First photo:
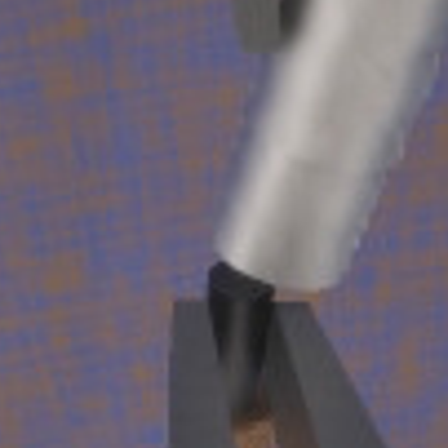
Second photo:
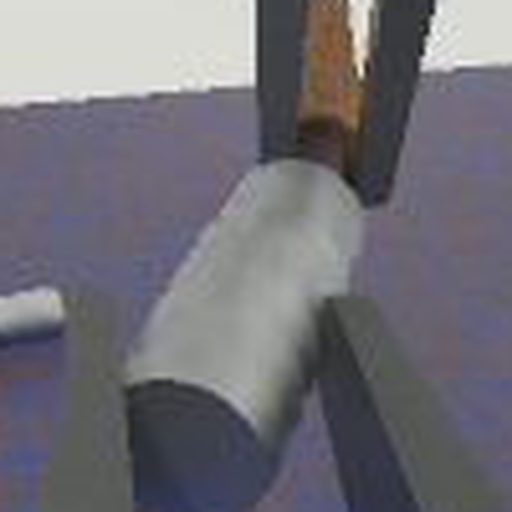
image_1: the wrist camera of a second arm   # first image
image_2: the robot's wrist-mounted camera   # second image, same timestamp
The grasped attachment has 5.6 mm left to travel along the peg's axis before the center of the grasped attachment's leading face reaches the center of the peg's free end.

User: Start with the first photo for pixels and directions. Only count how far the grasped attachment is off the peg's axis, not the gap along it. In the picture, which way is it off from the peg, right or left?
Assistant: right
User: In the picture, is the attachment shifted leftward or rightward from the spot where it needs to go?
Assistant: It's shifted rightward.
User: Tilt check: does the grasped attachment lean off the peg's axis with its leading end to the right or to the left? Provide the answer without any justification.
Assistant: left
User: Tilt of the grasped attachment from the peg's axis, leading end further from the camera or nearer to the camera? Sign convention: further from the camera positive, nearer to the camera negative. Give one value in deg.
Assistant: -5.9
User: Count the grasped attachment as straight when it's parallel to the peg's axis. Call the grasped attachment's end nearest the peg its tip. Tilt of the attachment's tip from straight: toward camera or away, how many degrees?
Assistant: Toward, 5.9°
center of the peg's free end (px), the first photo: (241, 278)
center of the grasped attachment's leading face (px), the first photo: (276, 248)
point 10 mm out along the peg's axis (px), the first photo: (249, 219)
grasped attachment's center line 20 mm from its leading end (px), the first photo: (324, 119)
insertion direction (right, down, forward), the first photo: [-0.02, 0.75, 0.66]
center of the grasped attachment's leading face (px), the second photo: (296, 223)
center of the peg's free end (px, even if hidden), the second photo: (323, 213)
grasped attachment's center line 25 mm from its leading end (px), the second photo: (255, 302)
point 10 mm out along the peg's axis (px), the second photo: (325, 239)
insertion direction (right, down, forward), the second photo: [0.15, -0.46, 0.87]
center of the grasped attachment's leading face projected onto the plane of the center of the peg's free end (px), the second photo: (295, 208)
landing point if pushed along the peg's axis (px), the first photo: (271, 280)
